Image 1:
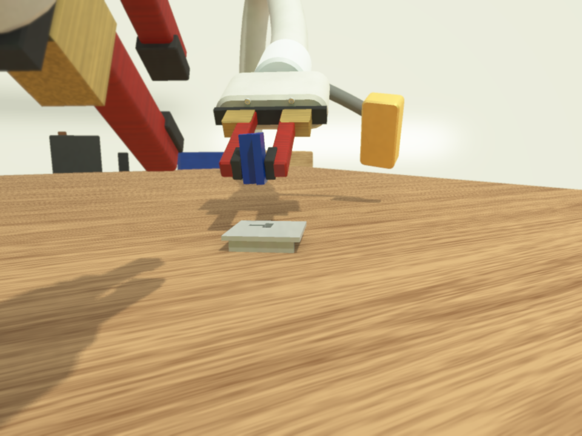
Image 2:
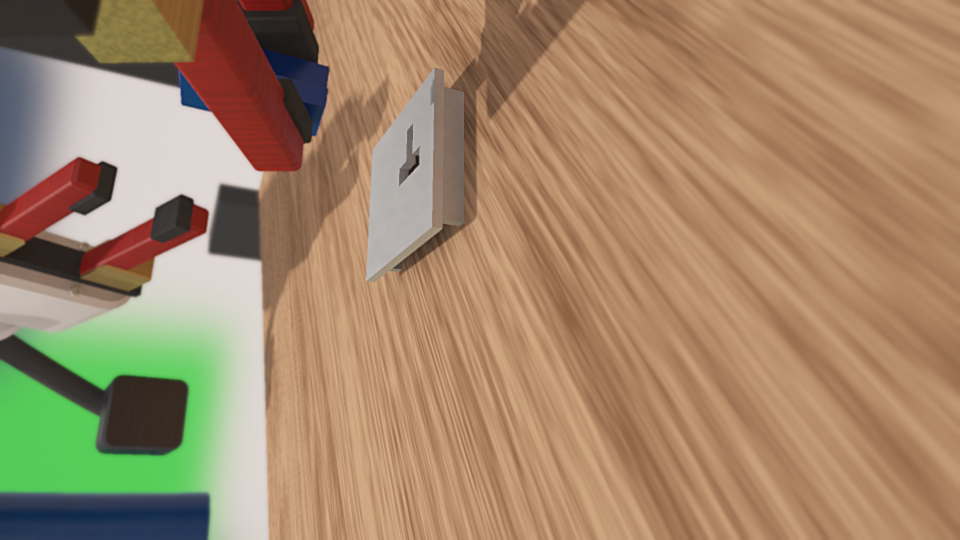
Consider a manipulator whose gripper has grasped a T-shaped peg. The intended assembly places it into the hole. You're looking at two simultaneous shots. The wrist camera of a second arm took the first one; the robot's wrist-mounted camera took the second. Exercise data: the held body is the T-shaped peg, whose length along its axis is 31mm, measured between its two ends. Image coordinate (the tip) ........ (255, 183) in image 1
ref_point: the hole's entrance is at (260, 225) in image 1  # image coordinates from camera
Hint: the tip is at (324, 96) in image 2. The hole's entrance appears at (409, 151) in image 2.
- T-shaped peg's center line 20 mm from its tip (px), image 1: (252, 151)
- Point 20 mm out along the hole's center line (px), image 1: (260, 193)
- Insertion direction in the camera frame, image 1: [0.00, 0.99, 0.17]
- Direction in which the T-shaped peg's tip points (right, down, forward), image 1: [0.08, 0.97, 0.25]
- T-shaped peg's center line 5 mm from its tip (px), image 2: (303, 91)
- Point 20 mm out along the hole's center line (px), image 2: (336, 134)
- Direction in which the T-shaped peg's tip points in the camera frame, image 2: [0.93, 0.17, 0.33]
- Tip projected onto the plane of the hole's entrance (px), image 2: (422, 121)
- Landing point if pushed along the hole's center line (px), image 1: (256, 222)
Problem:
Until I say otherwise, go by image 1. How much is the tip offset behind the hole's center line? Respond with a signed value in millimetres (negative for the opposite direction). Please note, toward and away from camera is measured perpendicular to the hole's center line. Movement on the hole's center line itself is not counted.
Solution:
9
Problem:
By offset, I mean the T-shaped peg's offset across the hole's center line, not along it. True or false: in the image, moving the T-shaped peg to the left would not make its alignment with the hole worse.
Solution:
False
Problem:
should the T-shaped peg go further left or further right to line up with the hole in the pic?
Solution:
further right
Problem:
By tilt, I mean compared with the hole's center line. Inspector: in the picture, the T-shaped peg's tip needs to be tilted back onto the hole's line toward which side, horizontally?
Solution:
Left
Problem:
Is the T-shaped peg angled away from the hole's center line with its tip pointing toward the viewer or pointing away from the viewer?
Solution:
Away
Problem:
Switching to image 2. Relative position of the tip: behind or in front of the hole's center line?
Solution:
In front
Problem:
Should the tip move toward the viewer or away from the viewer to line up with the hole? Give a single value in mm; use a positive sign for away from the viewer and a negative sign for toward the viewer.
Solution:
5
